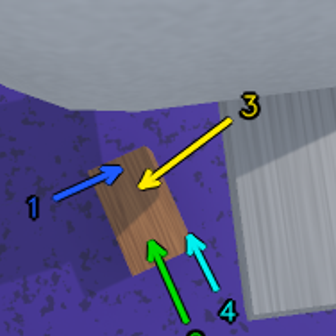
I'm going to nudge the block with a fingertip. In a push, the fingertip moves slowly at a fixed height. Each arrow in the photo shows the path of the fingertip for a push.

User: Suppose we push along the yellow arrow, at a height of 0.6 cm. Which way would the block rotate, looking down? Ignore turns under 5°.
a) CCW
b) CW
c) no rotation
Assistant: a
